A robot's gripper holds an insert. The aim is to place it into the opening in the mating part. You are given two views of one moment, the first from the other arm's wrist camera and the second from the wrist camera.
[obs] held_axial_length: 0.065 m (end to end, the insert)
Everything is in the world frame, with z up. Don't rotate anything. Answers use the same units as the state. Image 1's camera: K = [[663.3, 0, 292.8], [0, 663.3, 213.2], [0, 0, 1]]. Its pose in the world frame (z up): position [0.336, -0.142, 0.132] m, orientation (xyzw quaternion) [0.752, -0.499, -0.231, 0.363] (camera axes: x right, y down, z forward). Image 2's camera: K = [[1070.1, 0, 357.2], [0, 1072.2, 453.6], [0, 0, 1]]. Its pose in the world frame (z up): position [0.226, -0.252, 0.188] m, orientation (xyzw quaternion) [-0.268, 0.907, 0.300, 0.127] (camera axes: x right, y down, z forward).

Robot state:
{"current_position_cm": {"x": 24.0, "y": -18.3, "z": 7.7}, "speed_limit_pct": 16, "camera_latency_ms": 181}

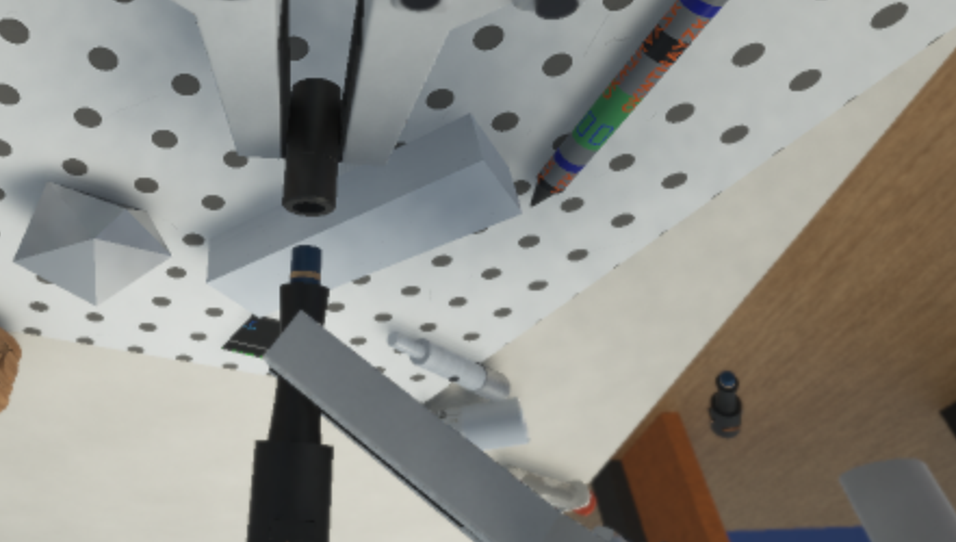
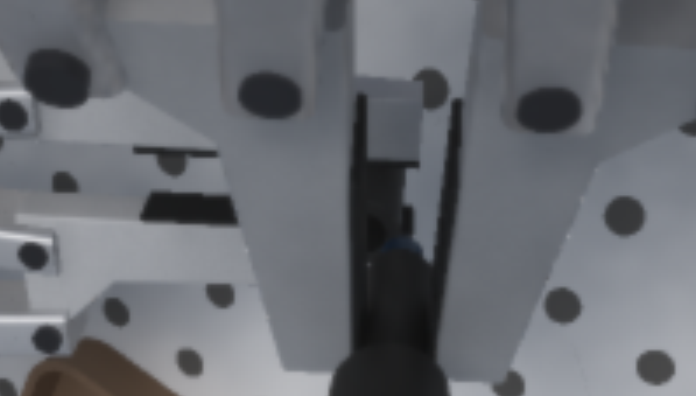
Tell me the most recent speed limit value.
16%

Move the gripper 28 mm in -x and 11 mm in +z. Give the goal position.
{"x": 21.2, "y": -18.3, "z": 8.8}

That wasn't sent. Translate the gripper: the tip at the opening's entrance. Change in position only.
{"x": 0.7, "y": 0.3, "z": -0.4}
